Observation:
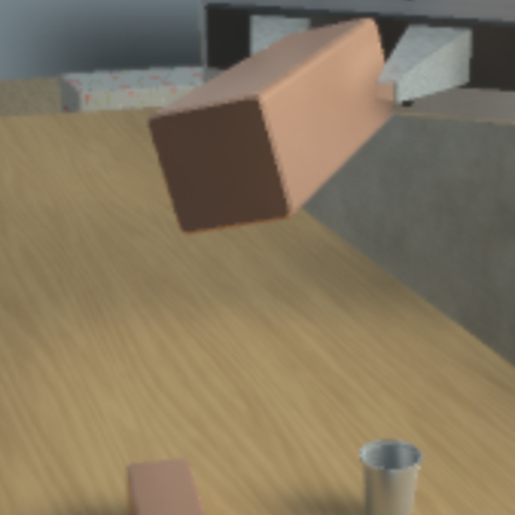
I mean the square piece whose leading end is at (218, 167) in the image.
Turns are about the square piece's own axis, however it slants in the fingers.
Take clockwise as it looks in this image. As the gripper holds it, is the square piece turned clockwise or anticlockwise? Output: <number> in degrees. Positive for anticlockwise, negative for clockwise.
15.5
